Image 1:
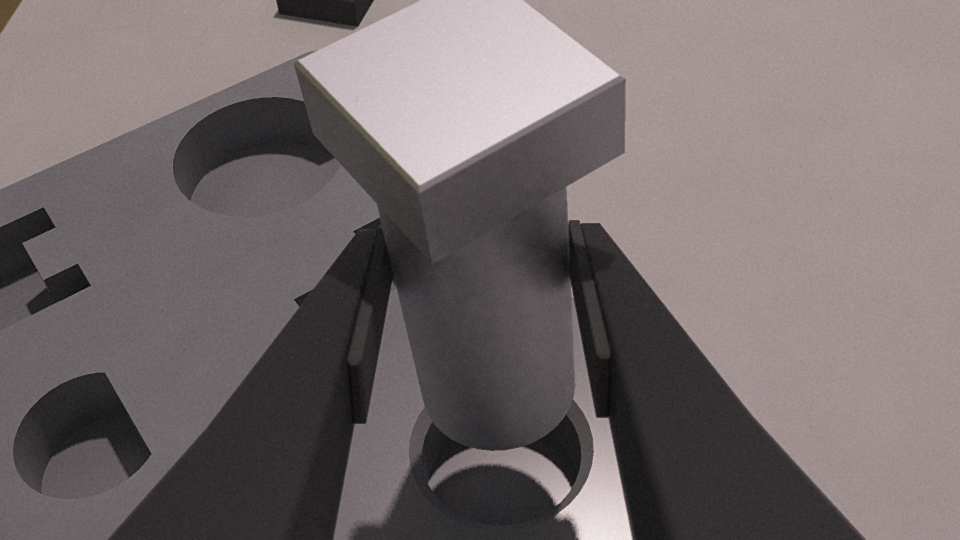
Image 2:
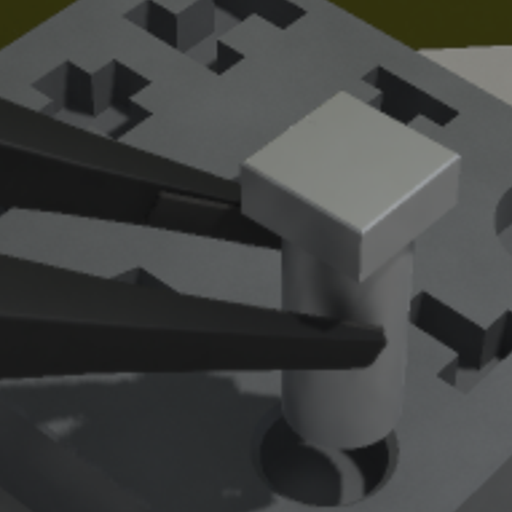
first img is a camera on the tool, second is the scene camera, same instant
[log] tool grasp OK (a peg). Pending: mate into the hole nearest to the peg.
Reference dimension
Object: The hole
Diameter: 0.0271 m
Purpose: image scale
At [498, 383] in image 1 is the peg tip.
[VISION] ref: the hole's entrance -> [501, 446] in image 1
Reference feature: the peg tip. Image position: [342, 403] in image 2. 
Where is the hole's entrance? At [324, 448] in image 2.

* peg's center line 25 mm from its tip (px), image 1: [484, 285]
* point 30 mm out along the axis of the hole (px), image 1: [495, 340]
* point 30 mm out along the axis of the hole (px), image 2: [329, 353]
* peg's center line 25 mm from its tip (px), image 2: [345, 316]
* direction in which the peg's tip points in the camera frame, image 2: [-0.04, 0.67, 0.74]
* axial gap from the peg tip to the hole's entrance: 13.9 mm
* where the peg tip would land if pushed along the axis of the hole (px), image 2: [339, 445]
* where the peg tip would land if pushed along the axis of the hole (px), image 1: [500, 430]
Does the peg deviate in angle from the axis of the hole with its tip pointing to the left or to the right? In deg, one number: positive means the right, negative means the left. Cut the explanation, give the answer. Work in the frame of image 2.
1
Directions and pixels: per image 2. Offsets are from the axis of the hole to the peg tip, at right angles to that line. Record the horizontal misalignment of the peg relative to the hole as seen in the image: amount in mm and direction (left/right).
3.0 mm right
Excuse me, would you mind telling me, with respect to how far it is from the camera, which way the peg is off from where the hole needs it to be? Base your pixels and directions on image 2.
Too far from the camera
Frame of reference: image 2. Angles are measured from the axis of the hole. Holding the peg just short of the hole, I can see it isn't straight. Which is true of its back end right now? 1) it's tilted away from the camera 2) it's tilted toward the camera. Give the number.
1
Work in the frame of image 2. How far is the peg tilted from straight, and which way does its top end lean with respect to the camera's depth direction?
3 degrees, top end away from the camera
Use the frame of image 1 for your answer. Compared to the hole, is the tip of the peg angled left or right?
Right.
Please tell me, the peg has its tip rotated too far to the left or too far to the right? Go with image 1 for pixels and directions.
Too far to the right.
